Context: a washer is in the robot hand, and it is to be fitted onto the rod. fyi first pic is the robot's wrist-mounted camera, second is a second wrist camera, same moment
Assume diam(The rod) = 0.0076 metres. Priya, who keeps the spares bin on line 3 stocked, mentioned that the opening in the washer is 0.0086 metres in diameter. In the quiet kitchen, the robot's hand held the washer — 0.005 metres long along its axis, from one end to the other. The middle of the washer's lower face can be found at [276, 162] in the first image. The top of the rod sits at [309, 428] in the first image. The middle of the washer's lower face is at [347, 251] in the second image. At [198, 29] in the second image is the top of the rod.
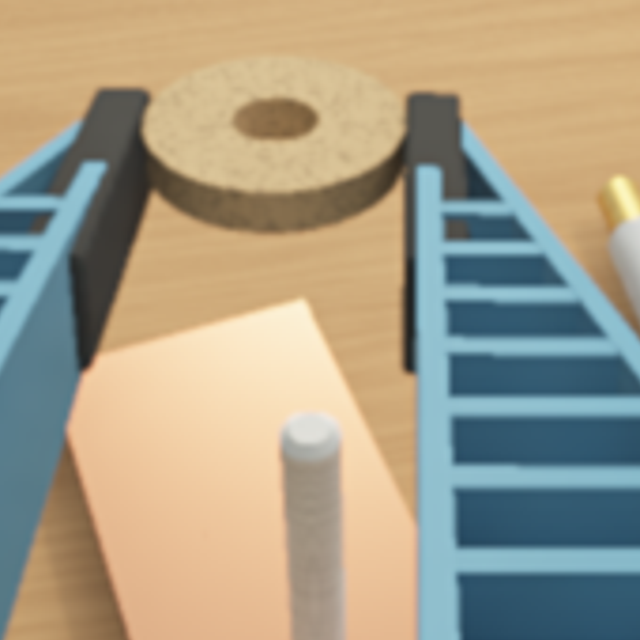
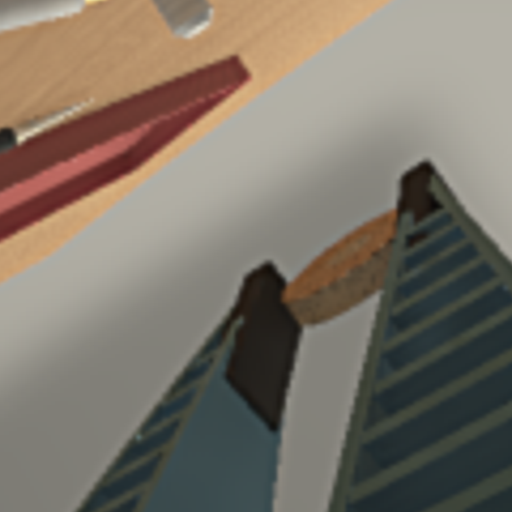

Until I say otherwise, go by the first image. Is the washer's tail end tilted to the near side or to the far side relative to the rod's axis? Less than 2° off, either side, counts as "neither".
far side
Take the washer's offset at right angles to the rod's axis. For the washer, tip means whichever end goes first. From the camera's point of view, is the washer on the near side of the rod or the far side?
The near side.
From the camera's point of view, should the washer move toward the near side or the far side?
Toward the far side.
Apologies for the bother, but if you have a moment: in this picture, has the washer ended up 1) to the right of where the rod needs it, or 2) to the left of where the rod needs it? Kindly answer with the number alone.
2
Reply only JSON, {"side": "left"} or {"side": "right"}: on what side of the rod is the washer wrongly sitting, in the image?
{"side": "left"}
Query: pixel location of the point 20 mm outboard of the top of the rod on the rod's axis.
[304, 305]
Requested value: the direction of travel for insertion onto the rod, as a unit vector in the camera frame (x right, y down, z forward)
[-0.03, 0.79, 0.62]
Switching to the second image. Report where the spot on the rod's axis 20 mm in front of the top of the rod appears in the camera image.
[264, 133]
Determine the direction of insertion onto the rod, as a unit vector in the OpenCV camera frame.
[-0.54, -0.83, -0.14]
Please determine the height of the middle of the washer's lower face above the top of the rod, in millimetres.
42.5
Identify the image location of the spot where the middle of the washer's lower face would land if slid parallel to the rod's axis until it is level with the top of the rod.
[200, 23]
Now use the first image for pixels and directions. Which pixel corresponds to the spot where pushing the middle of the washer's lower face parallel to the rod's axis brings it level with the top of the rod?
[292, 447]
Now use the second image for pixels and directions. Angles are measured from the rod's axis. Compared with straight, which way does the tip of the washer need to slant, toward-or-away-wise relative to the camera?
Away from the camera
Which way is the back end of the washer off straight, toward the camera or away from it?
Away from the camera, by 7°.
